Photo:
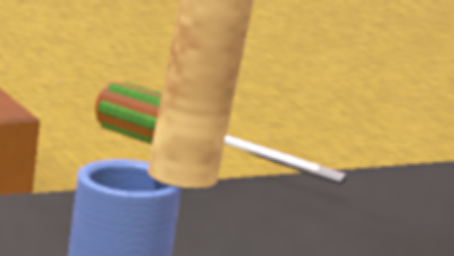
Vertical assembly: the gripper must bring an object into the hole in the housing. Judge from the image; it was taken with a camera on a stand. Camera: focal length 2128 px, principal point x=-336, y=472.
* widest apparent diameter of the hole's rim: 82 px
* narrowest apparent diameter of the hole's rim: 27 px
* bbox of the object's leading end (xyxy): [148, 162, 217, 187]
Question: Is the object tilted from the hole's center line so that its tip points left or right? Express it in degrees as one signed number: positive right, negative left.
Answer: -3
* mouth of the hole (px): x=130, y=176
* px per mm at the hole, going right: 4.2
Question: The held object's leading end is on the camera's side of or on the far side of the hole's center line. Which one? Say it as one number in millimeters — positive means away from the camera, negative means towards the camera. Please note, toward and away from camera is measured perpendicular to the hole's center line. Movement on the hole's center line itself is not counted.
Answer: +4
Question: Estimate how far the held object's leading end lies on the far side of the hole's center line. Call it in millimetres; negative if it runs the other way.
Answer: +4
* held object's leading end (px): x=182, y=174
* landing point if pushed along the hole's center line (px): x=182, y=176
